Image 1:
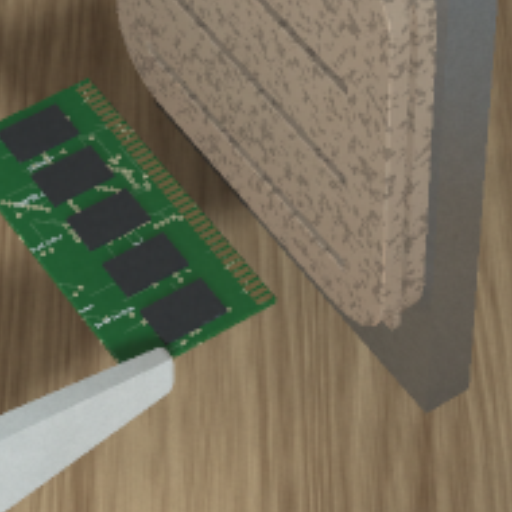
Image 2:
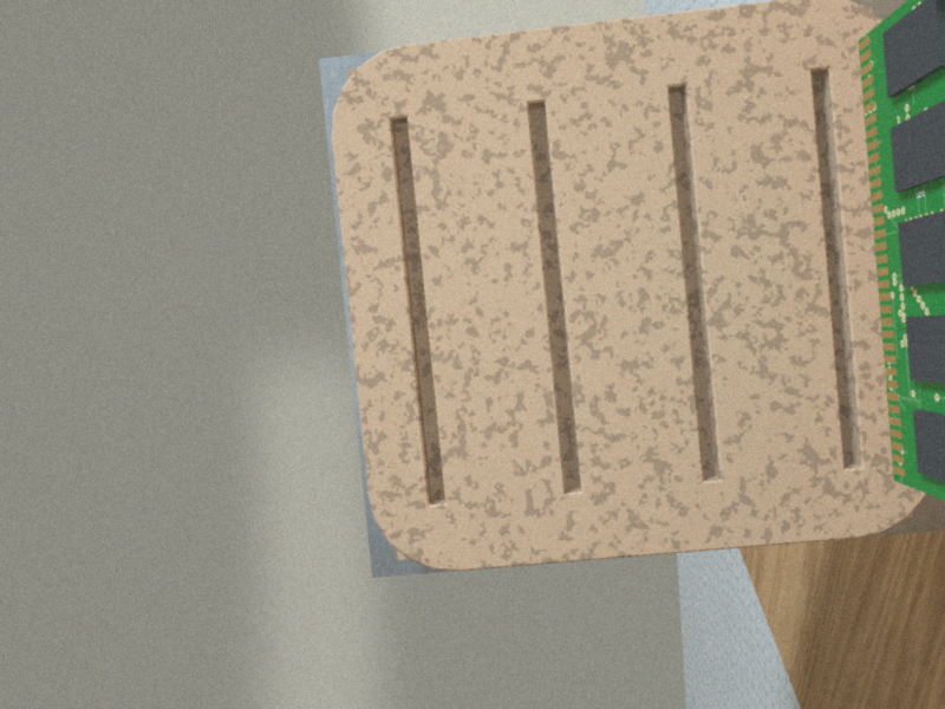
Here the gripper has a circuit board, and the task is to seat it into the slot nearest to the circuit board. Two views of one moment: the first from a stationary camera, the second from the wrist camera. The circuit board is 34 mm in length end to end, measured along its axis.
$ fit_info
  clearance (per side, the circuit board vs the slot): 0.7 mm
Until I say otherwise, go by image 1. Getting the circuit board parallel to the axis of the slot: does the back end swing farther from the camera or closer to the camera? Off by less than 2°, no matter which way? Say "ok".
ok
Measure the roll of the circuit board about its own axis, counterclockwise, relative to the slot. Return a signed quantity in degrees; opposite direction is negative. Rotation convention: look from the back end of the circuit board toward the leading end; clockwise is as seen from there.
0
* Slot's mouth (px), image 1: (241, 152)
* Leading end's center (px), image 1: (179, 185)
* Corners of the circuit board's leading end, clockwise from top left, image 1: (92, 81), (272, 292), (272, 297), (92, 86)
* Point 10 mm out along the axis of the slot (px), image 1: (201, 173)
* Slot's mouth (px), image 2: (837, 270)
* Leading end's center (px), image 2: (880, 262)
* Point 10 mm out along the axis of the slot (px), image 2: (863, 265)
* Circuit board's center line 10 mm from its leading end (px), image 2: (912, 256)
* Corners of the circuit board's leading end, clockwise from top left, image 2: (858, 50), (868, 49), (902, 471), (892, 472)
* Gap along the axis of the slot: 15 mm
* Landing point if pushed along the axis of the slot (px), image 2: (839, 270)
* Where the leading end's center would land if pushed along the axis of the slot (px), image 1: (241, 153)
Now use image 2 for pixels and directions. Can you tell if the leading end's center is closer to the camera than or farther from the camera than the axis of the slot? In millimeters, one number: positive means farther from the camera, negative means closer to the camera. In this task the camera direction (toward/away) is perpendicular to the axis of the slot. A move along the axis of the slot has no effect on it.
0
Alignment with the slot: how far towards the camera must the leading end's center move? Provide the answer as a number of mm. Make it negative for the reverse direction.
0
